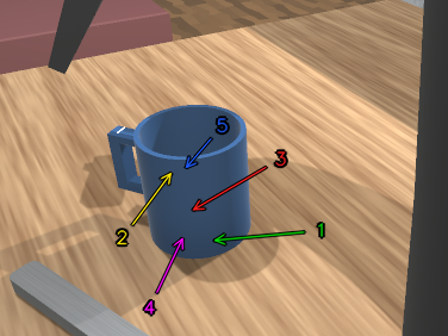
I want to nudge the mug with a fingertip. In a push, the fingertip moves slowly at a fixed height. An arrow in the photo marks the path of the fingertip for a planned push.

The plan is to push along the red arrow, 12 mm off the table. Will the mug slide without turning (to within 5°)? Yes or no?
Yes

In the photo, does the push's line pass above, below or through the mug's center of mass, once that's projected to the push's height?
Through it

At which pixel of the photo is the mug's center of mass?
[189, 184]

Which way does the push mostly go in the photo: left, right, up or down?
left
